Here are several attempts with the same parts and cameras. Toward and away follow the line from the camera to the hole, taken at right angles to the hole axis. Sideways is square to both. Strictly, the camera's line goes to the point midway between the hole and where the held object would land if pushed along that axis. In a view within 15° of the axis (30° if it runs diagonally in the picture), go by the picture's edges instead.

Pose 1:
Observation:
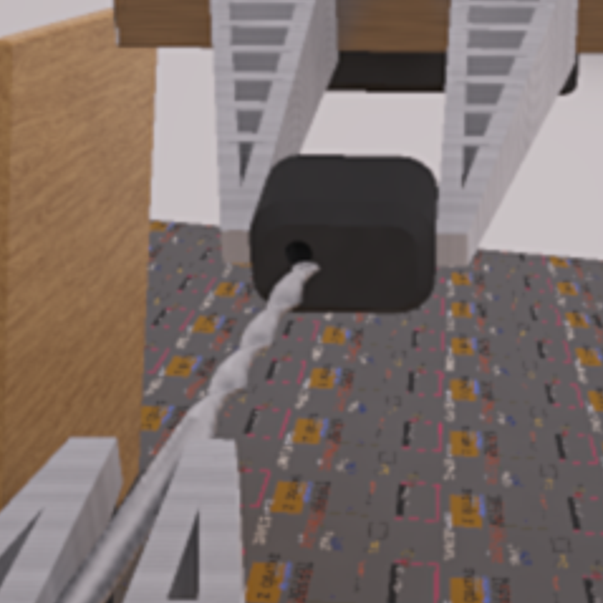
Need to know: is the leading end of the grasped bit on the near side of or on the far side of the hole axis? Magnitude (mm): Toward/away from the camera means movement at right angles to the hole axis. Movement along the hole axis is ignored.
8 mm to the near side

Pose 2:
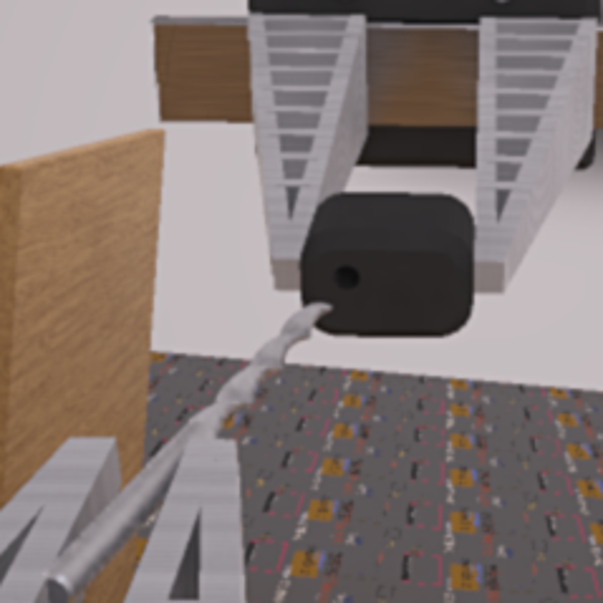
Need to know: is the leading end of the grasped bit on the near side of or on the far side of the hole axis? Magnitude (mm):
8 mm to the near side

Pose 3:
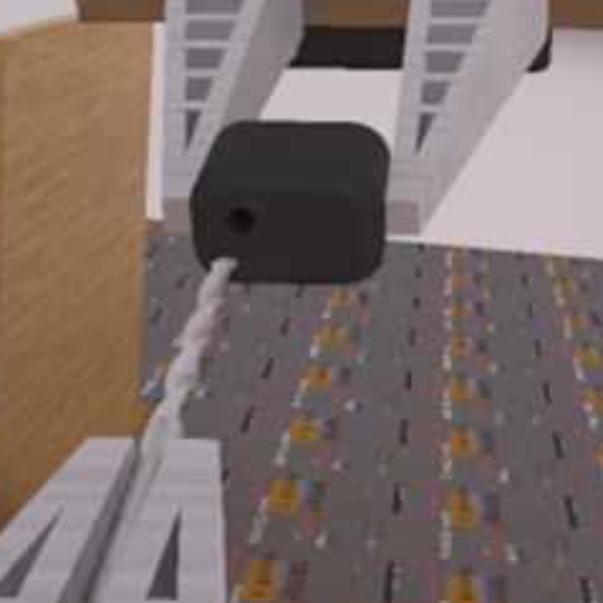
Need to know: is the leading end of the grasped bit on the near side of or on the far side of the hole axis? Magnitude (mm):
0 mm
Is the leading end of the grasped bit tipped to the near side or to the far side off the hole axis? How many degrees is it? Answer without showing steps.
0.0 degrees

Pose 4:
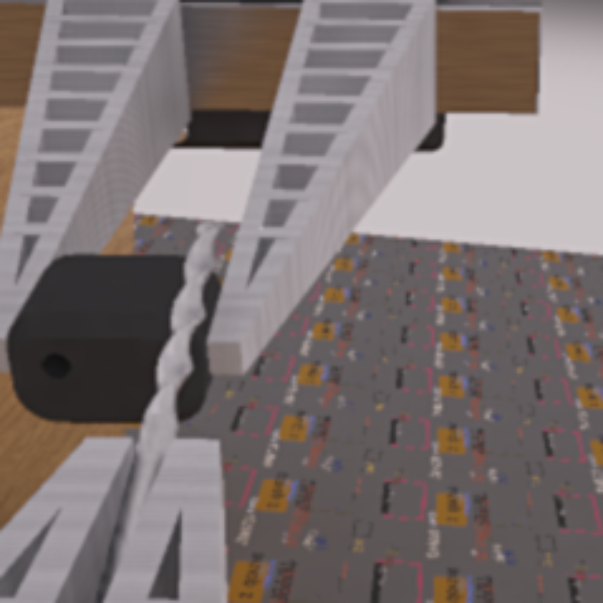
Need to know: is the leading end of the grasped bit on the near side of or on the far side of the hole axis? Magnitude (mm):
29 mm to the near side
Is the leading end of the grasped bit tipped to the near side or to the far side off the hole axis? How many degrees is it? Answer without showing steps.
6.1 degrees to the near side

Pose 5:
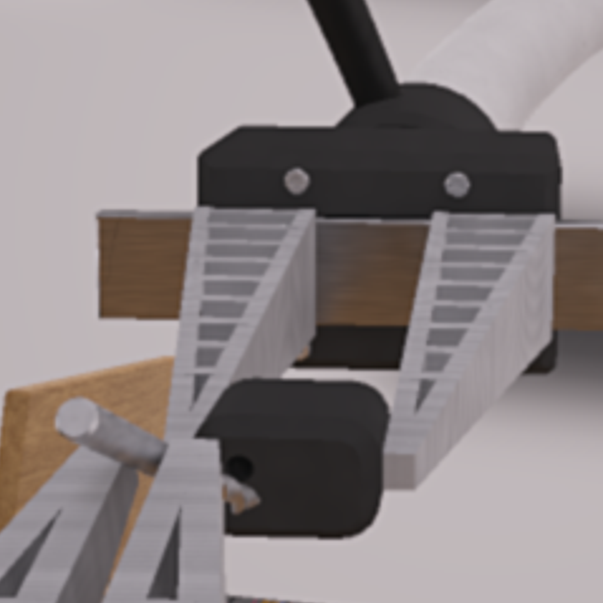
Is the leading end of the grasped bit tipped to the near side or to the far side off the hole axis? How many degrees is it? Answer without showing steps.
26.0 degrees to the far side

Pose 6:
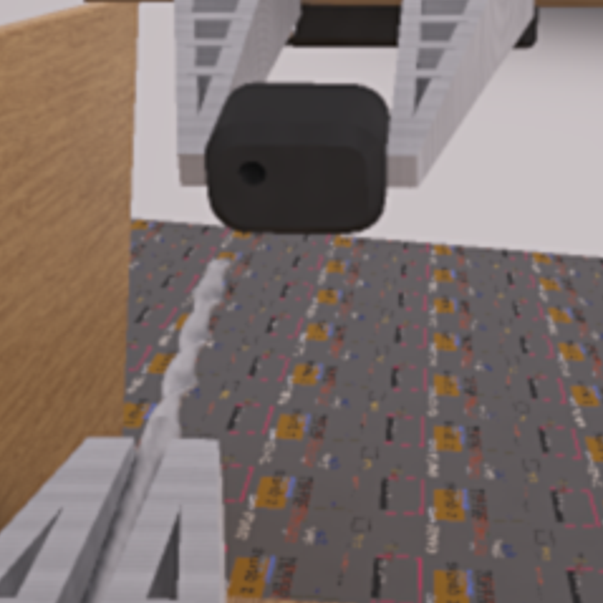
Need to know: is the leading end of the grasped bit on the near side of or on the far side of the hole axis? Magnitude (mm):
0 mm
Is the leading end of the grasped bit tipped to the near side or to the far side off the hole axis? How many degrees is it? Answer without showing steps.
0.2 degrees to the far side

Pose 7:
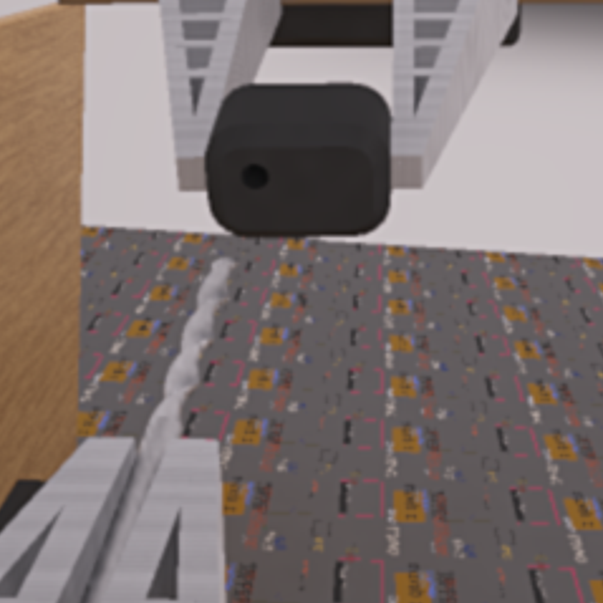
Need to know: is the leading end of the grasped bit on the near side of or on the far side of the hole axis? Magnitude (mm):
2 mm to the far side
